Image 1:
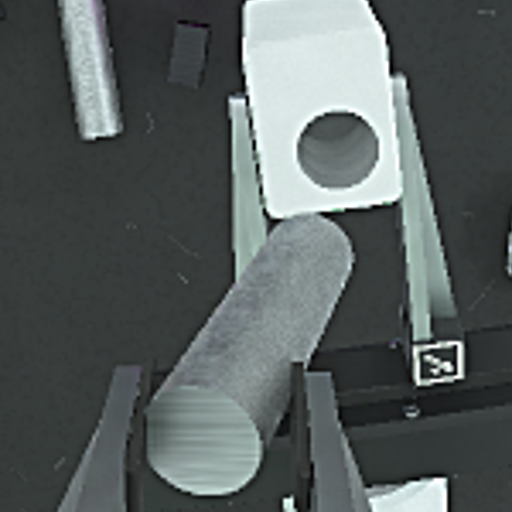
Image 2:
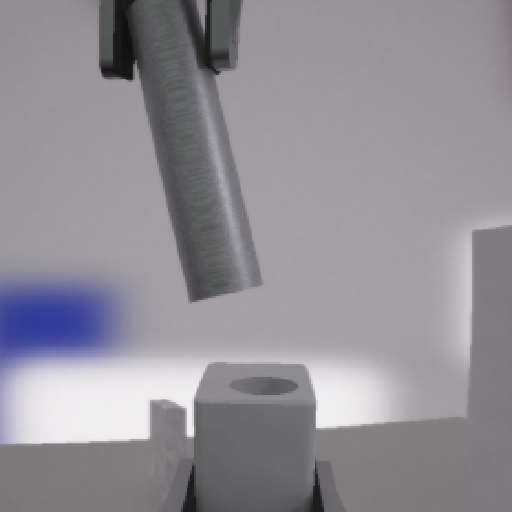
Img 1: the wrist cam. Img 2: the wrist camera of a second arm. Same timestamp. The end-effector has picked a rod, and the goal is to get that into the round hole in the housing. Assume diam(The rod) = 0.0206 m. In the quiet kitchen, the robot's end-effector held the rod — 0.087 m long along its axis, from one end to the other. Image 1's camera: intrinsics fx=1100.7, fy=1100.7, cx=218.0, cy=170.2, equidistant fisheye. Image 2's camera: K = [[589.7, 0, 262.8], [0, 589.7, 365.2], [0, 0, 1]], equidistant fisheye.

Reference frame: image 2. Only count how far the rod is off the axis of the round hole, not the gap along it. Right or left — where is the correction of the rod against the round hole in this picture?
Right

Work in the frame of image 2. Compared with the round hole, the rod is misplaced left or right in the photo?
Left

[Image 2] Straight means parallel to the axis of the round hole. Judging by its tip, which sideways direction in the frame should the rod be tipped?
Left

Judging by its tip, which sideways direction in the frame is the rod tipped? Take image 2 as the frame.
Right

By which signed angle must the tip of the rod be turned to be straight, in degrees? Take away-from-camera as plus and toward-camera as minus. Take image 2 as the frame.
+6°

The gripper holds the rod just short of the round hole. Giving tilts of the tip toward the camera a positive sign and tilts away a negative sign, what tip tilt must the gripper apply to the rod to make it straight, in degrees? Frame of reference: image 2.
-6°

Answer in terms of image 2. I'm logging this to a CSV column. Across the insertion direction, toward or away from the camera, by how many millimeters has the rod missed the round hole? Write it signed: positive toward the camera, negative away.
14

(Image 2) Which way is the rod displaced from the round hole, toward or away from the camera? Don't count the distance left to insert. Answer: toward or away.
toward
